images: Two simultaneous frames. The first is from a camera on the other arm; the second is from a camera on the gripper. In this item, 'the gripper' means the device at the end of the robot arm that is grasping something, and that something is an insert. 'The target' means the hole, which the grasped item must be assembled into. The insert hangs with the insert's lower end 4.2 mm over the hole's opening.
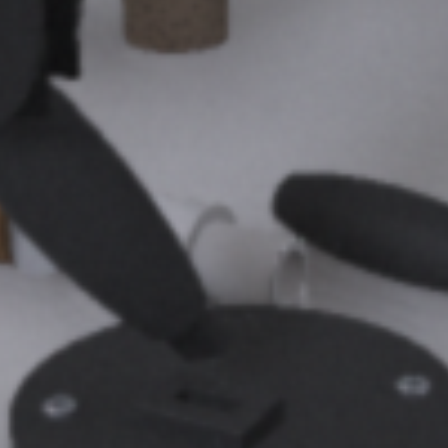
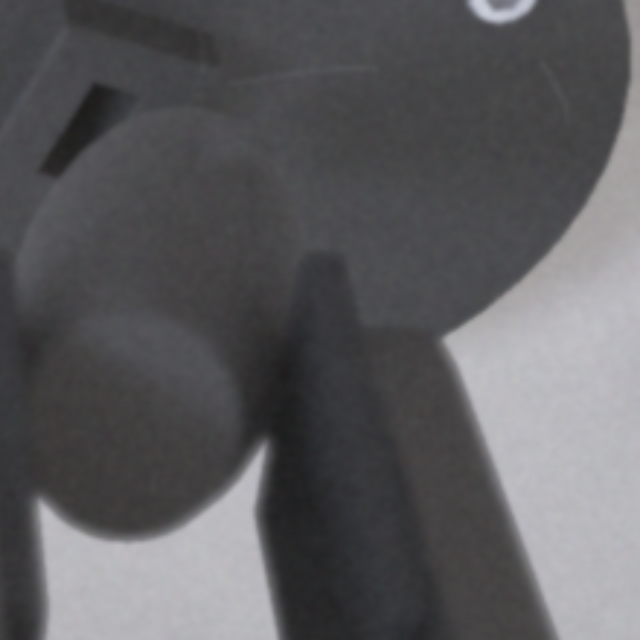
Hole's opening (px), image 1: [208, 399]
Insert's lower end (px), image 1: [209, 352]
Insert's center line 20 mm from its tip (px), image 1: [125, 256]
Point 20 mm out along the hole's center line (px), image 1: [203, 271]
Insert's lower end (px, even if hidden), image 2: [189, 168]
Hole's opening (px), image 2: [89, 135]
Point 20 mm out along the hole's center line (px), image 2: [120, 345]
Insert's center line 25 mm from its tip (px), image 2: [169, 252]
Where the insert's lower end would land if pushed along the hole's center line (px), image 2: [181, 128]
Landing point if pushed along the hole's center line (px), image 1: [210, 377]
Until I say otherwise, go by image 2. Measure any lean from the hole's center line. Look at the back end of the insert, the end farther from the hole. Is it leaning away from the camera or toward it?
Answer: Toward it
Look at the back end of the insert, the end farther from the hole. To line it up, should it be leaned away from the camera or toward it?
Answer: Away
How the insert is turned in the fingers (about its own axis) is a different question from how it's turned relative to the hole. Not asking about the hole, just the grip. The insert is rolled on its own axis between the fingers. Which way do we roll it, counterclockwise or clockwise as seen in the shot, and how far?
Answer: Counterclockwise, 26°
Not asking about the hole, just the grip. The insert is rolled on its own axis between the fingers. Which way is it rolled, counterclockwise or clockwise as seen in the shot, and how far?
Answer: Clockwise, 26°
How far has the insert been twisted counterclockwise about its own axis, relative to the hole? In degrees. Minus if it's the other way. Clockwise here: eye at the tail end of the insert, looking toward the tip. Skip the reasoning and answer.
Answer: -1
